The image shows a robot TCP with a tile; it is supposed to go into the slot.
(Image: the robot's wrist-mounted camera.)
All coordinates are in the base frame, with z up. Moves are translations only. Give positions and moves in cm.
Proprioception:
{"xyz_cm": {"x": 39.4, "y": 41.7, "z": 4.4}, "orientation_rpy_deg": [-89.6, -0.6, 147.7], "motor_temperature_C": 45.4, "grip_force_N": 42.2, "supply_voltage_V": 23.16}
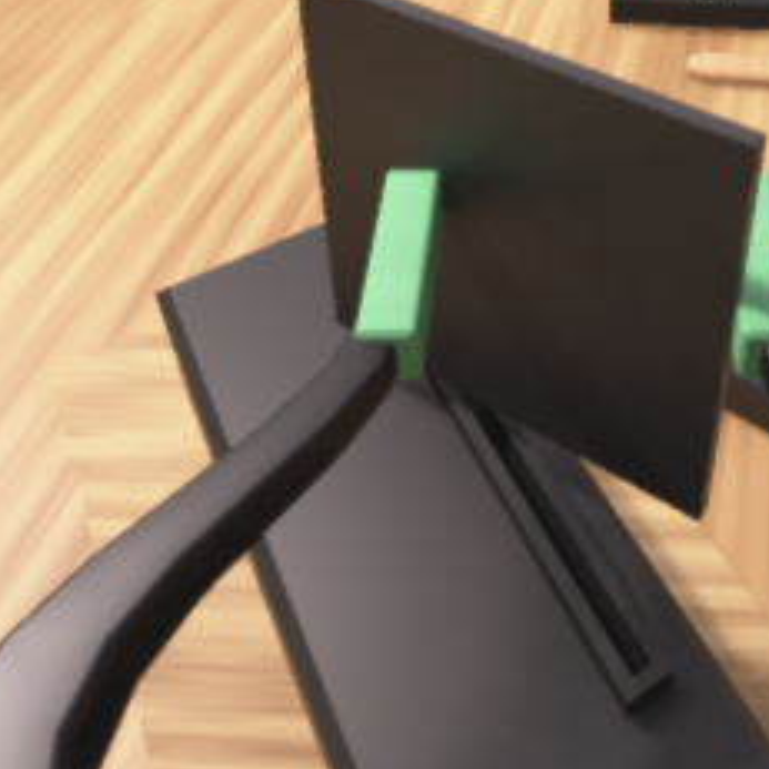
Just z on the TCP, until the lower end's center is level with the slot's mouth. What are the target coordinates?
{"x": 39.4, "y": 41.7, "z": 4.0}
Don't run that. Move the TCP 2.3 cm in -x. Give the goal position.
{"x": 37.1, "y": 41.7, "z": 4.4}
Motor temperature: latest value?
45.4 C
